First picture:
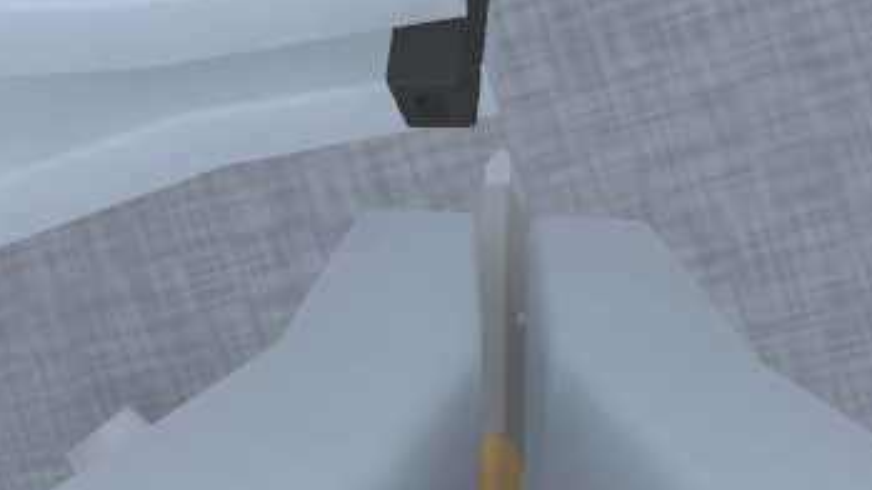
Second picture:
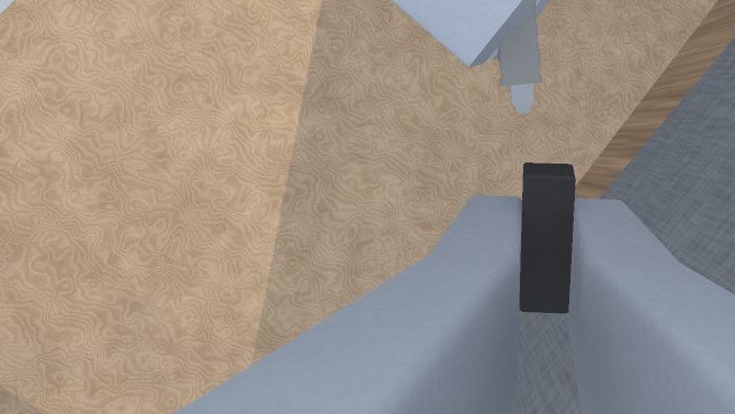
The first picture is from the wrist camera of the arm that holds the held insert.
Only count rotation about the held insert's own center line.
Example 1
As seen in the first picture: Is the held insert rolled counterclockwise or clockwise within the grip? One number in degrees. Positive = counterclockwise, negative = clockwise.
19
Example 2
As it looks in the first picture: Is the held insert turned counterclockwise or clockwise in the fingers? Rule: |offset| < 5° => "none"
counterclockwise
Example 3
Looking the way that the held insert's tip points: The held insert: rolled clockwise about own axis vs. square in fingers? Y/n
no
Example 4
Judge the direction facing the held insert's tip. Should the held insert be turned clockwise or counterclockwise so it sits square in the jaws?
counterclockwise
